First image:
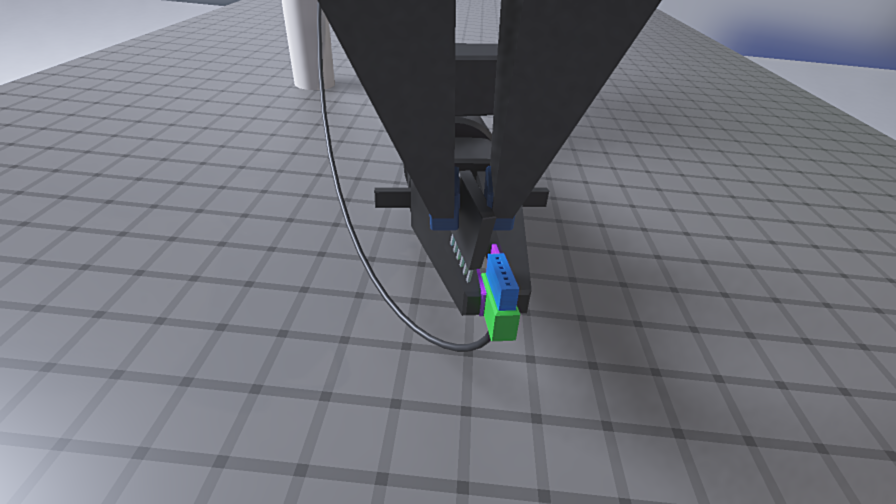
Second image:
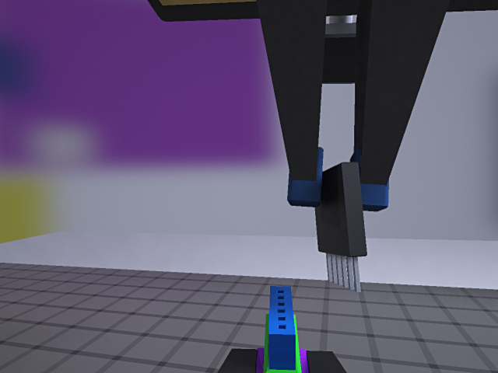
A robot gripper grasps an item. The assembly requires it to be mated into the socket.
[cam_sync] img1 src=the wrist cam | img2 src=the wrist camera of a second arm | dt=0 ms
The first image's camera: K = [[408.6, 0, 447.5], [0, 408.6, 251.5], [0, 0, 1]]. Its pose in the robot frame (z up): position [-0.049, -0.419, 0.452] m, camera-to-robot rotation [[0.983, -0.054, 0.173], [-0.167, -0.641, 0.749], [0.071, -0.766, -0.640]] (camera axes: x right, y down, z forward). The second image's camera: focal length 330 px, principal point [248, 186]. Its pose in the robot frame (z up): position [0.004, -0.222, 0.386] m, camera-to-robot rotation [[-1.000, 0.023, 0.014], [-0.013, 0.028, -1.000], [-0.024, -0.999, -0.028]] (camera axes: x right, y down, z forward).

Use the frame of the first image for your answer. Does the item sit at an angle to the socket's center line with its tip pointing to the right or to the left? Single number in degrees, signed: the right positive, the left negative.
-7
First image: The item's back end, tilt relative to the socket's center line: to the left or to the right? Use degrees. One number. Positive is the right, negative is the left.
+7
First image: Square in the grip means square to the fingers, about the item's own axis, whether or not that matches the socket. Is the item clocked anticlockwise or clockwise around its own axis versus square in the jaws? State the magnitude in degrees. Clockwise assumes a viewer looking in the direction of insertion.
Anticlockwise, 19°
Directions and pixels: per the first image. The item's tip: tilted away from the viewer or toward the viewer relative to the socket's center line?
Away
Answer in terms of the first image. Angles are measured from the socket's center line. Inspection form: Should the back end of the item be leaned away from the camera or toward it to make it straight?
The back end should be leaned 16° away from the camera.
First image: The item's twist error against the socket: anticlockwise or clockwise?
The twist error is anticlockwise.
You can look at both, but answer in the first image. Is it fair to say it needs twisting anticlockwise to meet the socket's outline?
No
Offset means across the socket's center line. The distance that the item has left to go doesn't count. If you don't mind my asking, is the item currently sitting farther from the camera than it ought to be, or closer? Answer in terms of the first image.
closer
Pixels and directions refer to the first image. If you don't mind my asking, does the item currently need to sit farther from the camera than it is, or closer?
farther
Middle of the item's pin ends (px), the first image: [459, 261]
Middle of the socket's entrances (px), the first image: [502, 270]
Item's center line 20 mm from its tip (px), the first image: [469, 222]
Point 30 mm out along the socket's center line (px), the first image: [512, 195]
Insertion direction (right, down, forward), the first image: [-0.04, 0.86, 0.51]
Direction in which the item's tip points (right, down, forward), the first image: [-0.13, 0.66, 0.74]
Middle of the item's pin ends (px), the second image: [342, 286]
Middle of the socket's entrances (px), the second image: [281, 307]
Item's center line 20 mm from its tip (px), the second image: [336, 212]
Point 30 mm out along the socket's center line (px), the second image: [280, 200]
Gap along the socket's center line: 0.5 cm
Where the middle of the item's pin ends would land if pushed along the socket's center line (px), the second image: [342, 304]
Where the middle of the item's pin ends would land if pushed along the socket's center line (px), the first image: [458, 274]
